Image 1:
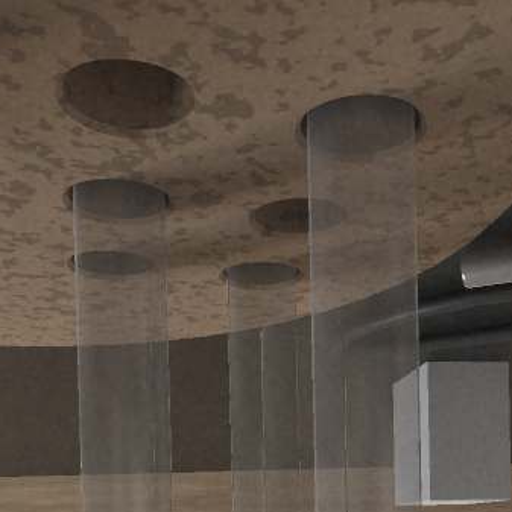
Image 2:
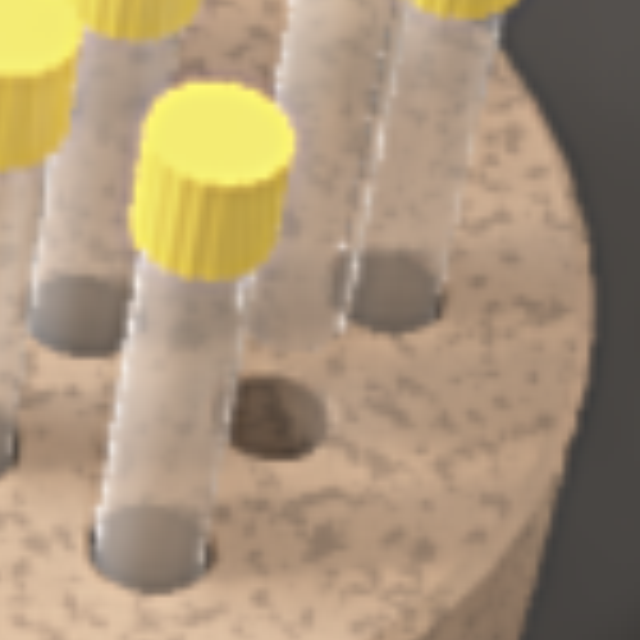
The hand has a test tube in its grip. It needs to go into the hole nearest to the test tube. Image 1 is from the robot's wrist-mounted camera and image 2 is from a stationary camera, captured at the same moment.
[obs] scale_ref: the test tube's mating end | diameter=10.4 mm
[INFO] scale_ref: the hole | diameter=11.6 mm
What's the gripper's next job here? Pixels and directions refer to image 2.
It's lined up and straight, so slide it straight in.
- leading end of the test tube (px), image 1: (302, 324)
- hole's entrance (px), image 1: (299, 220)
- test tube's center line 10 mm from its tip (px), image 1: (304, 405)
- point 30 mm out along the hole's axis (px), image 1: (305, 461)
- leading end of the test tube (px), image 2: (290, 317)
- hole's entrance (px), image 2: (272, 413)
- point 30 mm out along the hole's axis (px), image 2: (315, 186)
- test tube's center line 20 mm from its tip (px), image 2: (320, 162)
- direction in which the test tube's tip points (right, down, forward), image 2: [-0.08, 0.64, 0.76]
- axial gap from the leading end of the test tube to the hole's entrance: 13 mm
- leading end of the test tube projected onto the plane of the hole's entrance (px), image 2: (272, 412)
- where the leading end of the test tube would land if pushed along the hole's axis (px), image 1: (299, 219)
